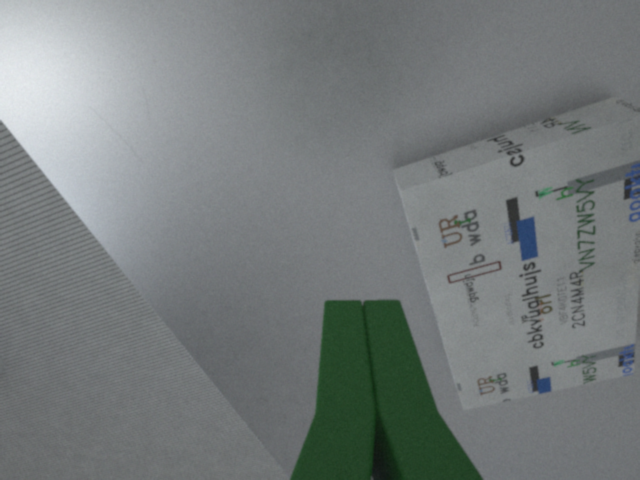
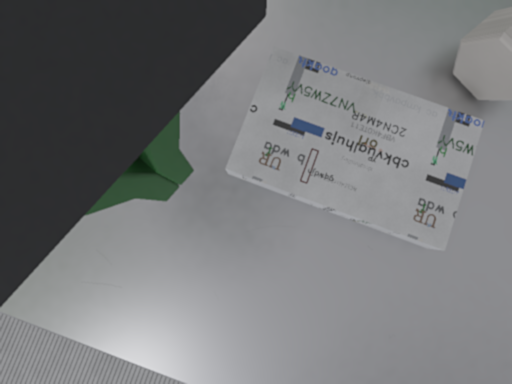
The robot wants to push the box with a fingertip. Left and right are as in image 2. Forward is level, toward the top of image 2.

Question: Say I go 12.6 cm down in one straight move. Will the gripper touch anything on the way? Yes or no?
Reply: Yes
